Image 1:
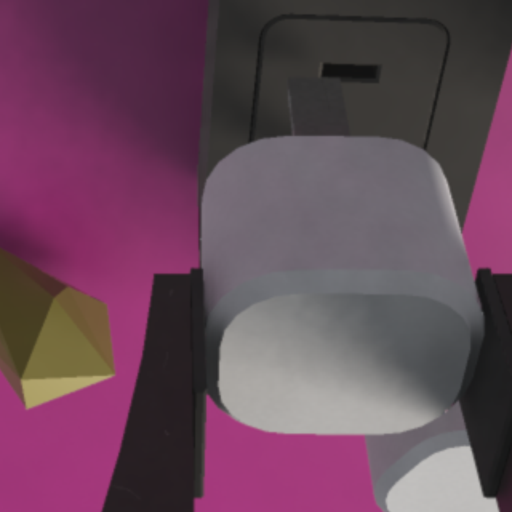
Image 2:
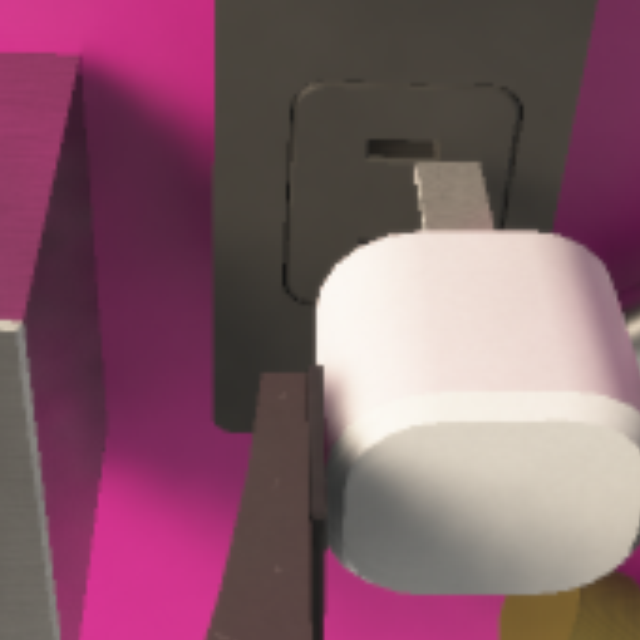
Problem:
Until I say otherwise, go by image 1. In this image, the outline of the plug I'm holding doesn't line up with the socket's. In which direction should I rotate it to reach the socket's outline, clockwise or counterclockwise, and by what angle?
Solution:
Clockwise, 2°.
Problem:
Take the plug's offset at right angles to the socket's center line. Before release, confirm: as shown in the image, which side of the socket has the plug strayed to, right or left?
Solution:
Left
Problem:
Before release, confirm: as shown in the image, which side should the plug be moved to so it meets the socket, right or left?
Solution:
Right
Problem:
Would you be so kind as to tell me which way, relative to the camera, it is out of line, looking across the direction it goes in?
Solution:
Toward the camera
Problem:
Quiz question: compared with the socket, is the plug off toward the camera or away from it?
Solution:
Toward it
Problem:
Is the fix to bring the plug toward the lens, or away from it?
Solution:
Away from the lens, 1.3 mm.
